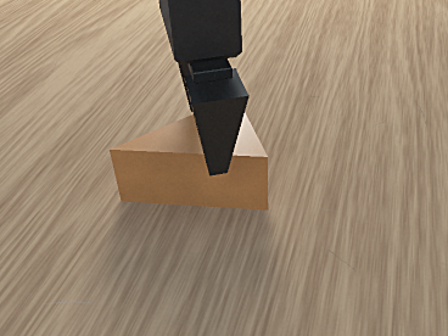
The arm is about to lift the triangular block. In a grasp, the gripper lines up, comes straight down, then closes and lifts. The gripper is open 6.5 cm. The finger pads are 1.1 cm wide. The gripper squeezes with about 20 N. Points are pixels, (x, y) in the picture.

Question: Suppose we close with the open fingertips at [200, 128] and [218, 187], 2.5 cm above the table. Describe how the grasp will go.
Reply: It's held firmly, and lifts cleanly.
